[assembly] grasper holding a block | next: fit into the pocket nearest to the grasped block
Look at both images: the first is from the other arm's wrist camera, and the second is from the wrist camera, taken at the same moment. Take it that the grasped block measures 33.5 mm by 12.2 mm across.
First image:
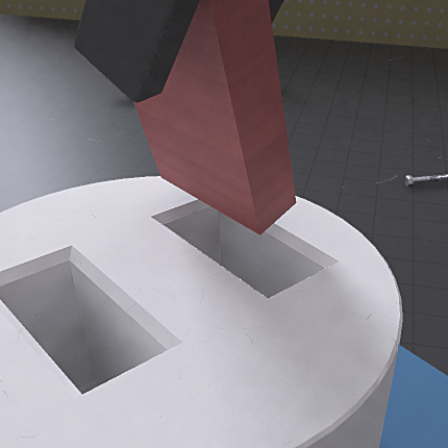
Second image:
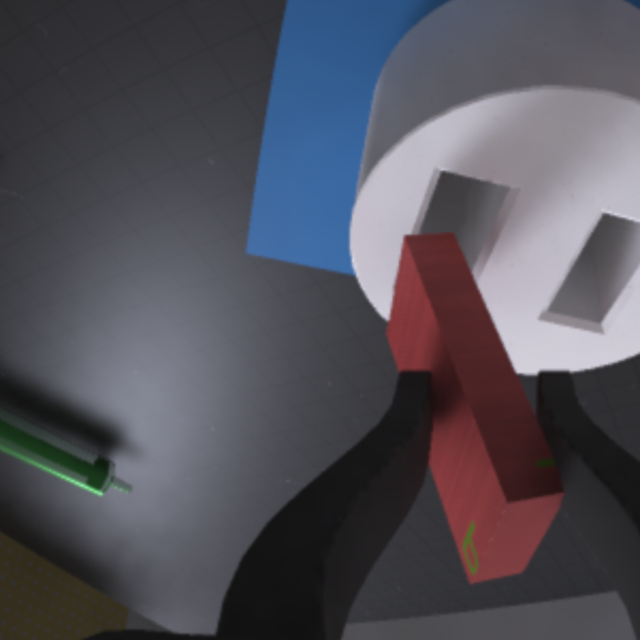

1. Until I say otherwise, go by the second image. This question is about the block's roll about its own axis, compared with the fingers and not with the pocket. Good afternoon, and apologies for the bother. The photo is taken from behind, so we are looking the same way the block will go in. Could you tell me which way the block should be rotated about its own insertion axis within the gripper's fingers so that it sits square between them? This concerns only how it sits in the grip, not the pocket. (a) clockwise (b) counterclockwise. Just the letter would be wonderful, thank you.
b

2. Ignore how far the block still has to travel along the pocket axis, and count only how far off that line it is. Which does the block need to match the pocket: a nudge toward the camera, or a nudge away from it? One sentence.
It needs a nudge toward the camera.

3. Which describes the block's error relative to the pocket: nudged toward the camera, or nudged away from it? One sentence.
It's nudged away from the camera.

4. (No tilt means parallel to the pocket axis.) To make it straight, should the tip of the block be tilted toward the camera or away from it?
The tip should be tilted 1.5° toward the camera.

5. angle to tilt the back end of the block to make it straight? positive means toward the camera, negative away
-1.5°

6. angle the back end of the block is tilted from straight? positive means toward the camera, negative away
+1.5°

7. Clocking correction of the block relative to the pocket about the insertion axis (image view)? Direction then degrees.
CW 5.4 deg

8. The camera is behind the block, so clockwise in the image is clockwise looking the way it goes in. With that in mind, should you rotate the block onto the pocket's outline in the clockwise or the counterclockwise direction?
Rotate it in the clockwise direction.

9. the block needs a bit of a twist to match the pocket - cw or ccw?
cw

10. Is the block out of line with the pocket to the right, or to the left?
left

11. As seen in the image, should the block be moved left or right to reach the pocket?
Right

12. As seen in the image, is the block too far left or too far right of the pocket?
Too far left

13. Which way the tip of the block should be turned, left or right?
It should be turned to the right.

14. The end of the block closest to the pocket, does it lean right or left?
It leans left.
